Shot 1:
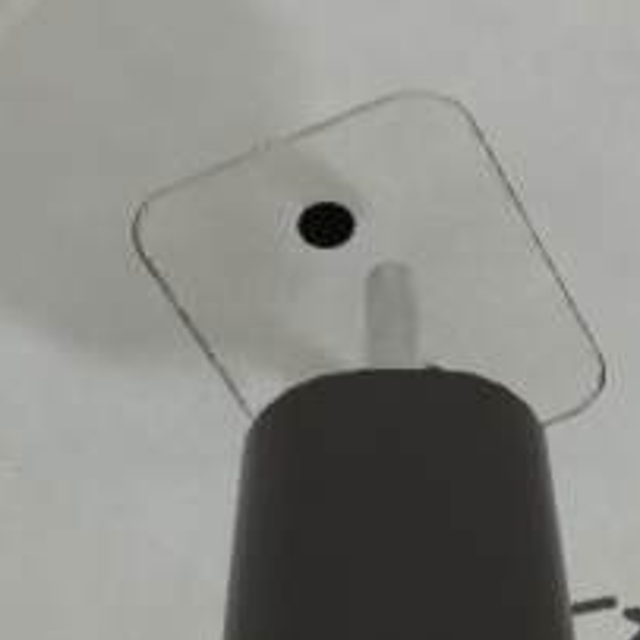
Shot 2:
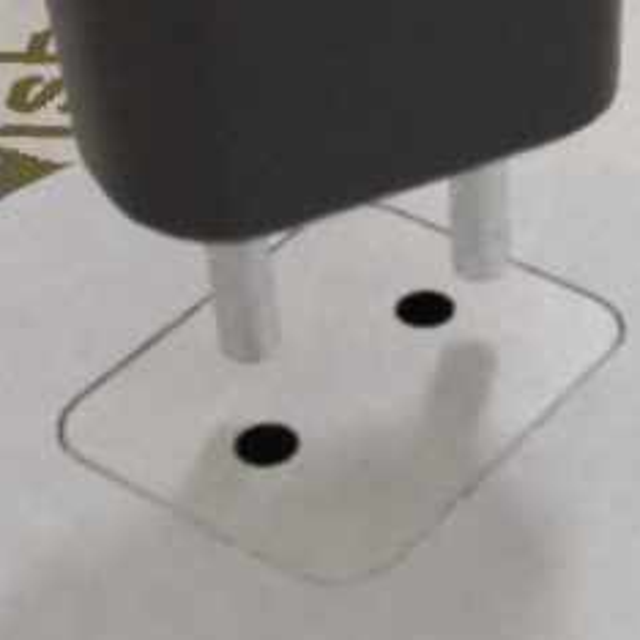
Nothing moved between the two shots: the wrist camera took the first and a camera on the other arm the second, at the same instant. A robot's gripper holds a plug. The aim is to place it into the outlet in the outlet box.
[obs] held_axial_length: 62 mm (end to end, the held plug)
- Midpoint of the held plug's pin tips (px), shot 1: (391, 373)
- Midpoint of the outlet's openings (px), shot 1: (376, 307)
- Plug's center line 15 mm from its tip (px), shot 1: (394, 542)
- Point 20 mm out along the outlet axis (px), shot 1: (379, 523)
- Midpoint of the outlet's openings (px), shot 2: (348, 374)
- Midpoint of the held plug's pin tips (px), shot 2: (368, 308)
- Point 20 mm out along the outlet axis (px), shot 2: (327, 144)
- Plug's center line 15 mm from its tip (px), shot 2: (355, 134)
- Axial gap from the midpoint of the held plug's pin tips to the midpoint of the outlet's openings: 4 mm
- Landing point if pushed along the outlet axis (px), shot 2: (372, 354)
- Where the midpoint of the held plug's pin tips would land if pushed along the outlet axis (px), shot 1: (390, 331)

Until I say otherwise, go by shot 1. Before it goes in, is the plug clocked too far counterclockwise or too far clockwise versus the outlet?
clockwise

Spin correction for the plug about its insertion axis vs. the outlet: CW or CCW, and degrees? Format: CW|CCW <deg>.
CCW 25

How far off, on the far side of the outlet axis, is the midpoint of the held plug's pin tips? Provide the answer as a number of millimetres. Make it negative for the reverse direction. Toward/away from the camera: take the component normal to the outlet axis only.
3
